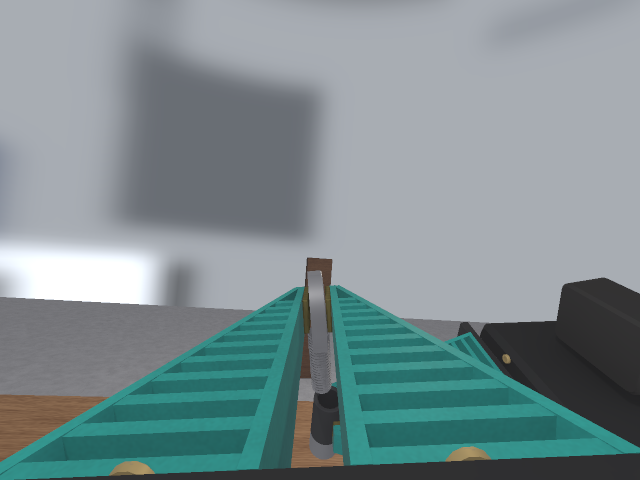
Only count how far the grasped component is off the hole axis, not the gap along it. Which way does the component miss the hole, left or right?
left
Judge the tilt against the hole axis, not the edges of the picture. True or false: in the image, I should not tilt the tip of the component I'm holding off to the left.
False
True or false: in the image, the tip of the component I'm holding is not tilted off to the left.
True
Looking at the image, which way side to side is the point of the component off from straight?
Right
